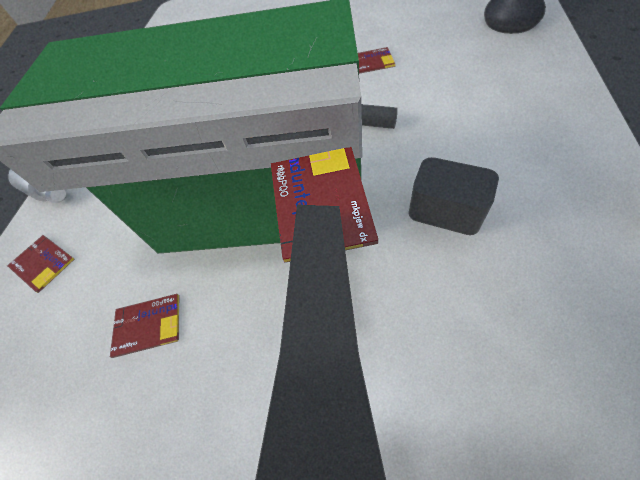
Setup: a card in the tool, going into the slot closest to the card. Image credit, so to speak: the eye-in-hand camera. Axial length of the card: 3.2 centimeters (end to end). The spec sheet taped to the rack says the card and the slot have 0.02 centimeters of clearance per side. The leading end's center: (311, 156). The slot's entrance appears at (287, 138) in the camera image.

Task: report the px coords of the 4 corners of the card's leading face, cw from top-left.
(270, 162), (351, 146), (351, 151), (272, 167)
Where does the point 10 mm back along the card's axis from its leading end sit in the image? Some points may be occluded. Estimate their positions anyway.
(316, 183)
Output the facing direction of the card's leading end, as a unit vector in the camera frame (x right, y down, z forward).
[-0.16, -0.85, 0.49]
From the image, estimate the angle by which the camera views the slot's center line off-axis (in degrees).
41
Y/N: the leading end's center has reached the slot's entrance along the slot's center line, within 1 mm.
No
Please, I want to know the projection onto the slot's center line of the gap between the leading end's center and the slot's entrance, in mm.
4.5
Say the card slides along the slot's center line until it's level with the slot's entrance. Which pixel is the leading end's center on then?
(311, 146)
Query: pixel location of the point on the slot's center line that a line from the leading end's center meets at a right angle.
(286, 149)
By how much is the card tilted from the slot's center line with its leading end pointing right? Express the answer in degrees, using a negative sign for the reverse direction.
-8
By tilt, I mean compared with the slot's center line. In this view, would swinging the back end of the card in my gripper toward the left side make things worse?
No
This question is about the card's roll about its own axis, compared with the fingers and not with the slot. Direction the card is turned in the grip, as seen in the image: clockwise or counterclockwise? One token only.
counterclockwise
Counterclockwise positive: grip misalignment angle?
+12°
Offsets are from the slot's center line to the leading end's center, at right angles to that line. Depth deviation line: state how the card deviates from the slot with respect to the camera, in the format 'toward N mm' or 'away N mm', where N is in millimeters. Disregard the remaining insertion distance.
away 2.7 mm
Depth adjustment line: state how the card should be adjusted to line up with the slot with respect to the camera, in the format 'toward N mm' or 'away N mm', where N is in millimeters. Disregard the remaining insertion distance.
toward 2.7 mm
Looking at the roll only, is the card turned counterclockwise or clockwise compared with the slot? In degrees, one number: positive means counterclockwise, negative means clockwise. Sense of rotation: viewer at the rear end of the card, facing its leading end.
0
